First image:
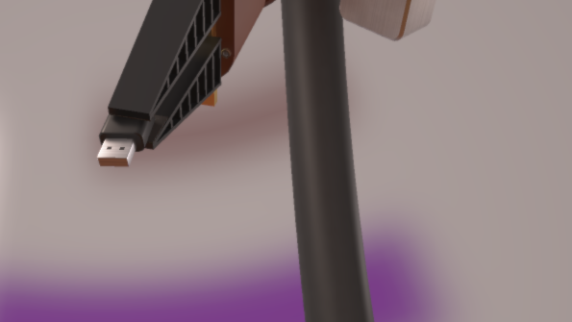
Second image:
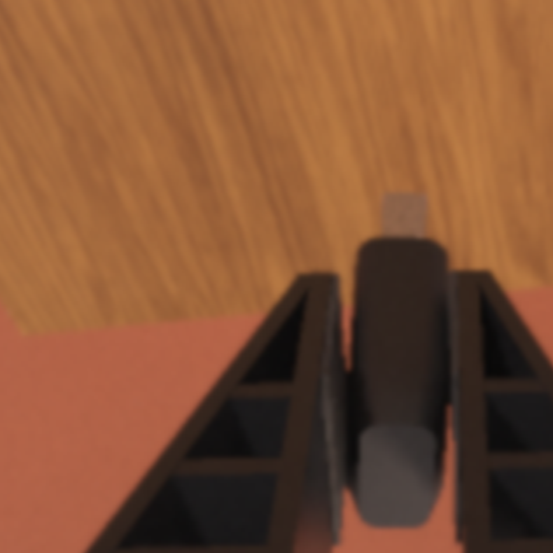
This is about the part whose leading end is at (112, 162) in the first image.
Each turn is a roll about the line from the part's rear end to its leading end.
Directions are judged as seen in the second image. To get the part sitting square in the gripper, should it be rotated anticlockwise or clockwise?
Anticlockwise
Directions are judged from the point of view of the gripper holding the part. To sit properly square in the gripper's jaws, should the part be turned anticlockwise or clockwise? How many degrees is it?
Anticlockwise, 4°
